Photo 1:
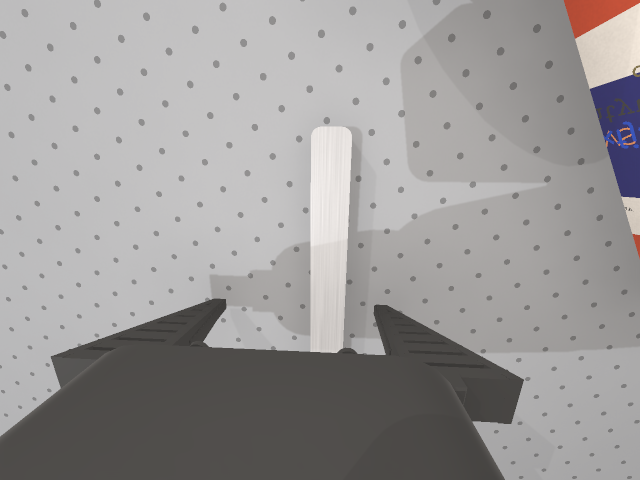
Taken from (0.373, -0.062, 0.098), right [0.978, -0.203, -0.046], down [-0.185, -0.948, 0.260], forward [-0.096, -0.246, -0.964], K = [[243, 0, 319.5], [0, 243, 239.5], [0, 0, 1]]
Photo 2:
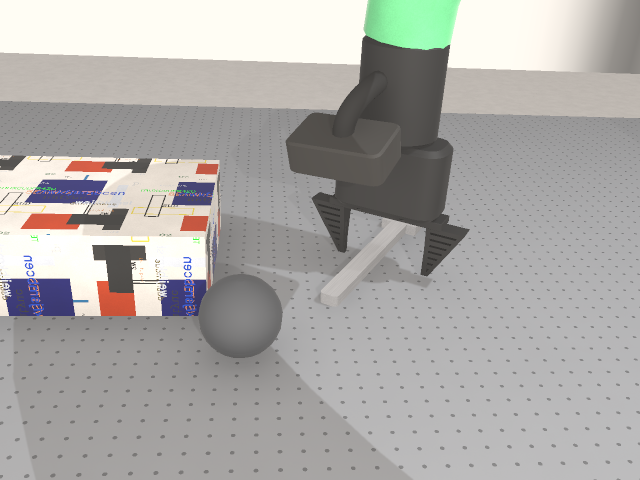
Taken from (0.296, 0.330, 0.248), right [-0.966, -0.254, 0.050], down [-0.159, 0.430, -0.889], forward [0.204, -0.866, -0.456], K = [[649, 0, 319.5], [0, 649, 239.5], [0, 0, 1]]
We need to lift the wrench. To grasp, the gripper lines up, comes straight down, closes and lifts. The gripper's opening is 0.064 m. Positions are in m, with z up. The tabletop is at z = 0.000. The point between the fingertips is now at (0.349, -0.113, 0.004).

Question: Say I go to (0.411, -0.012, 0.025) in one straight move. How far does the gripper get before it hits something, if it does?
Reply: About 0.099 m
